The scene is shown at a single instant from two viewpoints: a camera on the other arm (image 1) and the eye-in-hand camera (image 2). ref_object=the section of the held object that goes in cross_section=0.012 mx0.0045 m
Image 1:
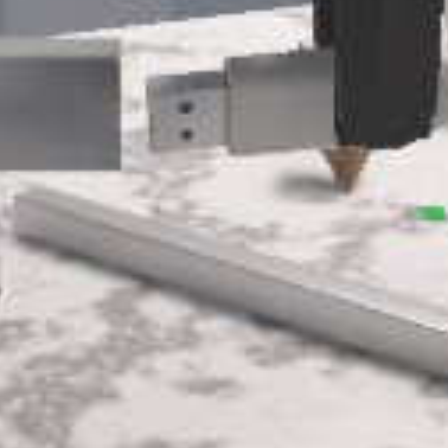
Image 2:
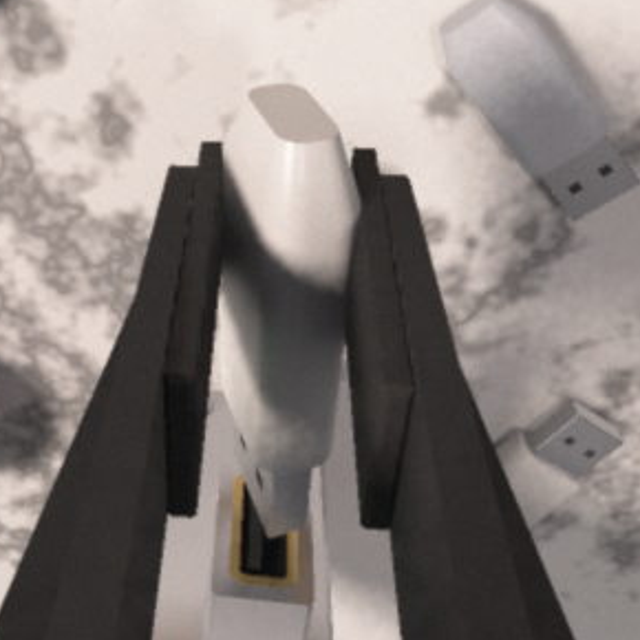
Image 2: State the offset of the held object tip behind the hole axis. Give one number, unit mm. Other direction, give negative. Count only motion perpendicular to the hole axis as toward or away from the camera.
+1.8

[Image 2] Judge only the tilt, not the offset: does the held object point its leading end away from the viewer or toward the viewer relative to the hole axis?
away

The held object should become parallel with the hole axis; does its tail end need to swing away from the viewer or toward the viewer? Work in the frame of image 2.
away

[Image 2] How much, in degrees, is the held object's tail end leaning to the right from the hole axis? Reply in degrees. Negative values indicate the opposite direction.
-3

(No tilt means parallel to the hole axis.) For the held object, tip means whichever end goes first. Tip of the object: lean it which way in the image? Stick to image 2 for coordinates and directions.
Left

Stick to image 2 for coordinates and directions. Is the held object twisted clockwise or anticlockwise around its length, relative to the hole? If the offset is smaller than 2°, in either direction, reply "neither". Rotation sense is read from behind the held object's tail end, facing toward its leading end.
anticlockwise

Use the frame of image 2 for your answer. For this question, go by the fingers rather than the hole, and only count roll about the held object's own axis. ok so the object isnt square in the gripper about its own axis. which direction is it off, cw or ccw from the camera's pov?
ccw

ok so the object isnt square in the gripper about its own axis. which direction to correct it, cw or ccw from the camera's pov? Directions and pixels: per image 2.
cw

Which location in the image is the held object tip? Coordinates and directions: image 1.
[147, 115]

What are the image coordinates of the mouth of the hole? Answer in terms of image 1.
[120, 104]

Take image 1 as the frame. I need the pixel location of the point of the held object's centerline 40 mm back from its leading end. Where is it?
[407, 91]

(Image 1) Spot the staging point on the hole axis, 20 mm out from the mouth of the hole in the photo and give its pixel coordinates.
[251, 104]

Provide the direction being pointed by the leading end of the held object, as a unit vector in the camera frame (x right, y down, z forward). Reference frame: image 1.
[-1.00, 0.09, 0.00]

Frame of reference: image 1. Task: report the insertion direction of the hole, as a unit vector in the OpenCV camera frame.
[-1.00, 0.00, 0.03]

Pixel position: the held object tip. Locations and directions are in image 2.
[268, 488]

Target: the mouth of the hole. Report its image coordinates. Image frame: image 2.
[264, 527]

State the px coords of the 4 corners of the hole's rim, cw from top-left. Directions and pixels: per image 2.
[243, 480], [287, 485], [288, 580], [238, 574]

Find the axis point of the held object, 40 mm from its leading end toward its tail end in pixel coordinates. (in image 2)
[287, 190]

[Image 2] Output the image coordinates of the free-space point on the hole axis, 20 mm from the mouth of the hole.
[284, 392]

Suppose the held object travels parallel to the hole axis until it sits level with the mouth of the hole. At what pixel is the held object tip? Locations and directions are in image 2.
[264, 514]

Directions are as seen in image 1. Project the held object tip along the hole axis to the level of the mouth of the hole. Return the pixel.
[120, 115]

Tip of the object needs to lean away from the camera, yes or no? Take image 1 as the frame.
Yes

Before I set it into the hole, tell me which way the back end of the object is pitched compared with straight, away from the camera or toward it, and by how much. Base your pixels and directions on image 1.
Away from the camera by 2°
